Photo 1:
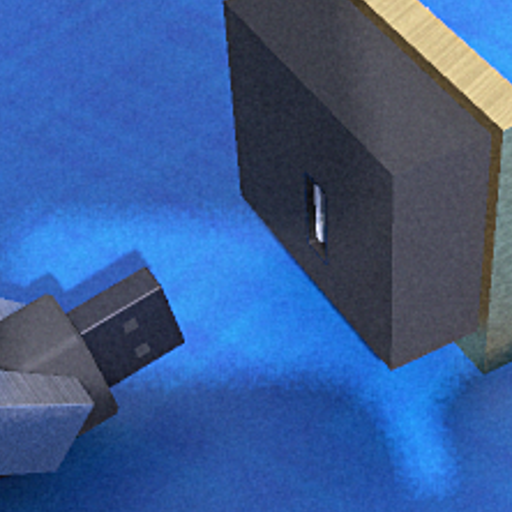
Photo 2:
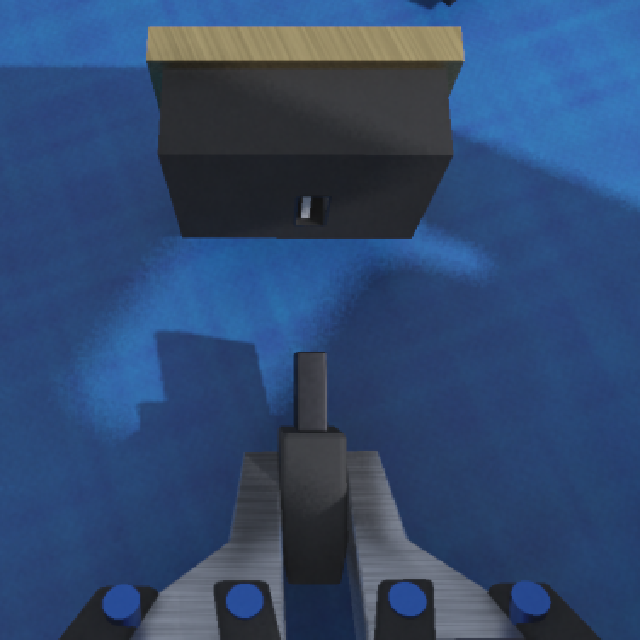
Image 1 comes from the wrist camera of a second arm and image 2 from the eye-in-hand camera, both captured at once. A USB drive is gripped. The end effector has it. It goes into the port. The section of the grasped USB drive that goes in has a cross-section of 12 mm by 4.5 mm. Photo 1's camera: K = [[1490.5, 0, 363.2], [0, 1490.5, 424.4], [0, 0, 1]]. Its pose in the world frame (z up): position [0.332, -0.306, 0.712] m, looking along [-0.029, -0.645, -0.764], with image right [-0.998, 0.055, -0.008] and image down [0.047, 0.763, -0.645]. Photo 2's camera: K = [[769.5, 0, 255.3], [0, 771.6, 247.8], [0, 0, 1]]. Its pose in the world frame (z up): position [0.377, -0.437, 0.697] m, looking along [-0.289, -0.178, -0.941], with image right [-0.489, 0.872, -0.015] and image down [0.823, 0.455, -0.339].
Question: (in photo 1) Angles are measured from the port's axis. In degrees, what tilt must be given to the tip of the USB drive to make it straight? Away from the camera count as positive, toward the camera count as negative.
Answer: +8°
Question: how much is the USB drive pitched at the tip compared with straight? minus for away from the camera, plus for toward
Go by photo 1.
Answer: +8°
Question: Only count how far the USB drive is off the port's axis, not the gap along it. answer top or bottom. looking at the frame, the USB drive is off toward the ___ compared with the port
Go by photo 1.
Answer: bottom
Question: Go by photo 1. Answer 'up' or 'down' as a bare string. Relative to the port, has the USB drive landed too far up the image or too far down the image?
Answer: down
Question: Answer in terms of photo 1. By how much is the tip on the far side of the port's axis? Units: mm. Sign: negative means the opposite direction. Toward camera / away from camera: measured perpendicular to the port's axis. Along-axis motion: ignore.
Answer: 3
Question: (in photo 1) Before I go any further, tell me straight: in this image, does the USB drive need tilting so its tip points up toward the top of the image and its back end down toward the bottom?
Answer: No
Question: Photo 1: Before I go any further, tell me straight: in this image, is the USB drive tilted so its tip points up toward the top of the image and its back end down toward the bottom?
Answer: Yes
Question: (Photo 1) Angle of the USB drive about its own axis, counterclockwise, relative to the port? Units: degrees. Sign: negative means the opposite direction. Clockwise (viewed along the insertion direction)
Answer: -1
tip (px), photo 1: (166, 304)
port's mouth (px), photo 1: (316, 219)
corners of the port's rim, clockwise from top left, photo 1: (305, 173), (324, 193), (326, 263), (309, 242)
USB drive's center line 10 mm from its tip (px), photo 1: (99, 344)
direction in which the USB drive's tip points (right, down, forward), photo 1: [0.83, -0.53, 0.19]
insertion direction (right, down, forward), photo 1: [0.85, -0.41, 0.33]
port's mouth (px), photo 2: (311, 211)
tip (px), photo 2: (309, 352)
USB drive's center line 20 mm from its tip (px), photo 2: (310, 482)
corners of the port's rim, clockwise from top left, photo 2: (298, 196), (328, 196), (323, 225), (296, 225)
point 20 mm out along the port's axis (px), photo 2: (313, 331)
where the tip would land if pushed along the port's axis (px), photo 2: (307, 221)
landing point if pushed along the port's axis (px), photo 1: (315, 241)
